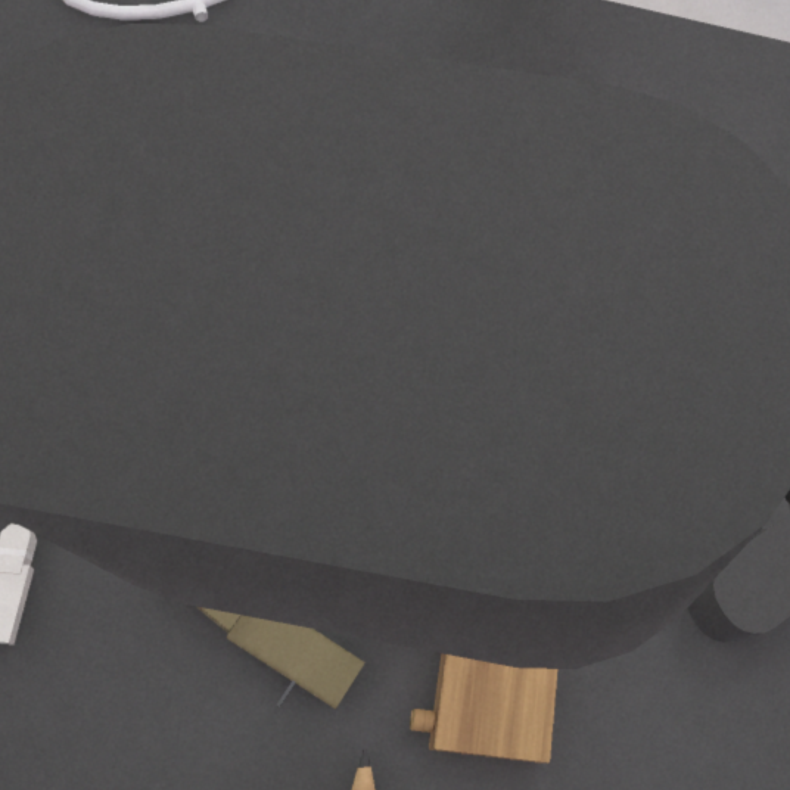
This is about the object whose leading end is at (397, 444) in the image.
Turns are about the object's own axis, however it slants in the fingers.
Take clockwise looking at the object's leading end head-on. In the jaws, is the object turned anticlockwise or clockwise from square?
Anticlockwise
